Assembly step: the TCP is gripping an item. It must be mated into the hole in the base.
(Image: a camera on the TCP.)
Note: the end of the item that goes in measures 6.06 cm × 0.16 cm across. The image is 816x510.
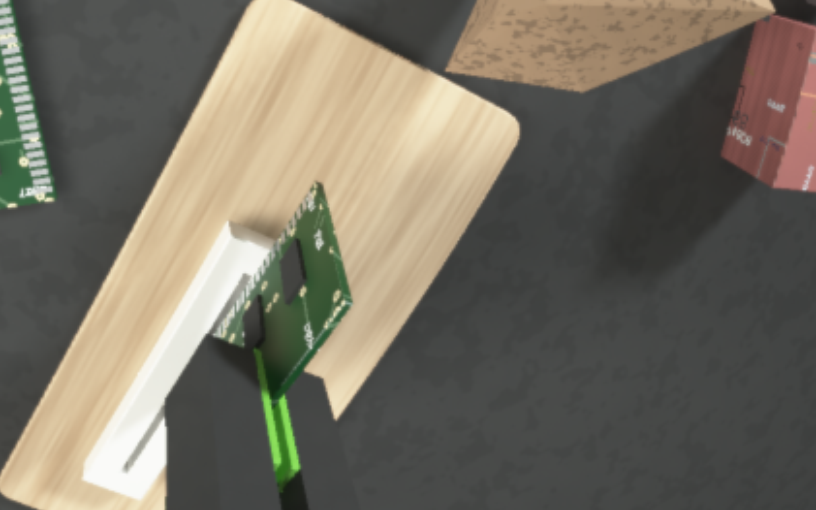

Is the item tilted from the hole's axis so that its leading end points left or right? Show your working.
Leading end at [242, 298]
10 mm back along its center line: [243, 328]
If it were straight, that would be at [246, 324]
The difference has a component of 3.1 px left
At about 5.2 px/mm, that's 3.1 / 5.2 = 0.6 mm
Its rear end leans asin(0.6 / 10) = 3° that way, so its leading end points right
Answer: right
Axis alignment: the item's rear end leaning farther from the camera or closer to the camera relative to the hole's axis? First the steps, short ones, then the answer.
Leading end at [242, 298]
10 mm back along its center line: [243, 328]
If it were straight, that would be at [246, 324]
The difference has a component of 4.2 px farther from the camera
At about 4.32 px/mm, that's 4.2 / 4.32 = 1.0 mm
Its rear end leans asin(1.0 / 10) = 6° that way, so its leading end points closer to the camera
Answer: farther
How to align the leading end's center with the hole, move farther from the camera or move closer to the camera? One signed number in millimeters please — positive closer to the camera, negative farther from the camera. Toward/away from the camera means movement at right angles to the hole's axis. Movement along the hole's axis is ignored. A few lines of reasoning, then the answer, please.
Leading end at [242, 298], hole at [181, 383]
Gap along the axis ≈ 3.6 mm
Pushed straight in, it lands at [240, 290]
Its miss has a component of 87.2 px closer to the camera
Scale that way ≈ 3.87 px/mm
Offset = 87.2 / 3.87 = 22.5 mm
Answer: -22.5
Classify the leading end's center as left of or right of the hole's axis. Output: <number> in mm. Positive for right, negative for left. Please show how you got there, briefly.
Leading end at [242, 298], hole at [181, 383]
Gap along the axis ≈ 3.6 mm
Pushed straight in, it lands at [240, 290]
Its miss has a component of 67.2 px right
Scale that way ≈ 4.71 px/mm
Offset = 67.2 / 4.71 = 14.3 mm
Answer: +14.3
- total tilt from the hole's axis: 7°
